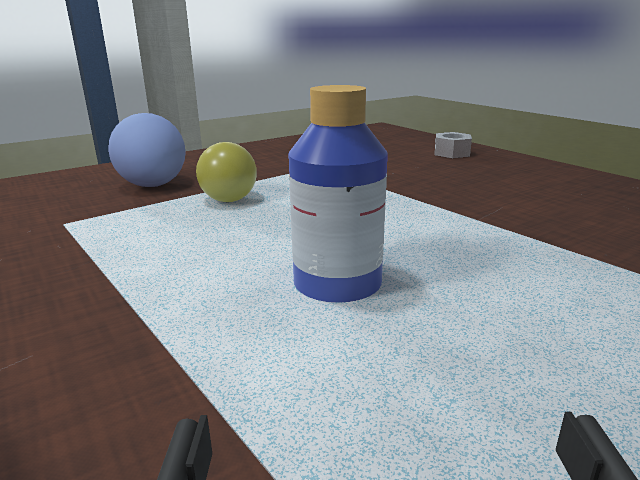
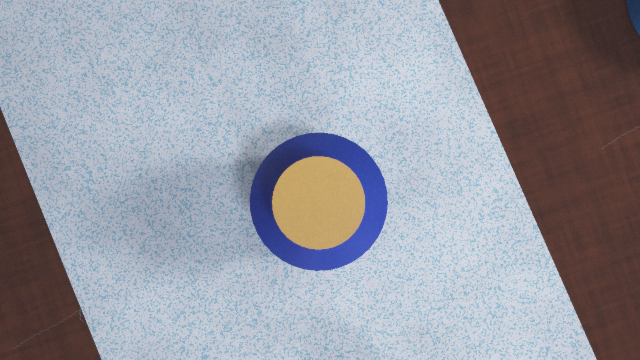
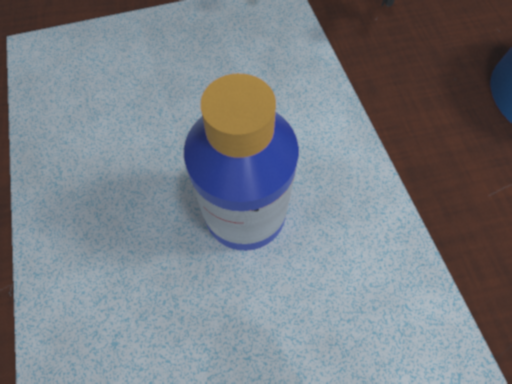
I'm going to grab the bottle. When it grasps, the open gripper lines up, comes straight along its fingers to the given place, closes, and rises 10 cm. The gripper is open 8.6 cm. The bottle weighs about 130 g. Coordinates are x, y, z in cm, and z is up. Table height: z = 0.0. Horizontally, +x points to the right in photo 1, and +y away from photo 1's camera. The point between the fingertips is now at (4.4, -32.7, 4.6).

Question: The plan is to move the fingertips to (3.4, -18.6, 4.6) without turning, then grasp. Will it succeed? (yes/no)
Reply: no
